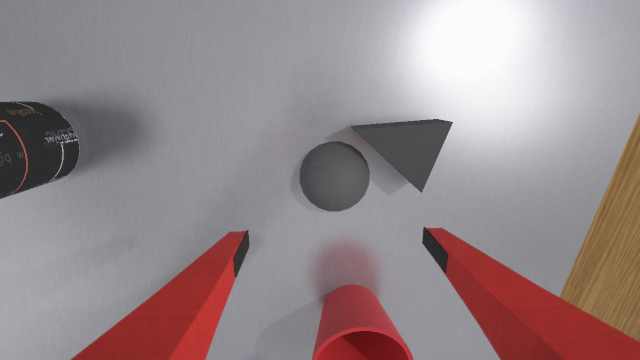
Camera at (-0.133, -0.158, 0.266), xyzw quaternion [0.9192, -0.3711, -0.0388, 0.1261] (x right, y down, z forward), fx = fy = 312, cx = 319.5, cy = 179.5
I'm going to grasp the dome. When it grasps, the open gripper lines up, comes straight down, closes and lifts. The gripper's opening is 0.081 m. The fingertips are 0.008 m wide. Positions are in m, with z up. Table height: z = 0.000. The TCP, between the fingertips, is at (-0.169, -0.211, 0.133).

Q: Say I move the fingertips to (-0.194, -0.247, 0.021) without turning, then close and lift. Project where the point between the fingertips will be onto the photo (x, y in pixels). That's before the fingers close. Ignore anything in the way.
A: (334, 226)

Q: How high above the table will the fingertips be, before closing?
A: 0.021 m

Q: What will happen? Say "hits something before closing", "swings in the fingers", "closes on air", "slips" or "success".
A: closes on air
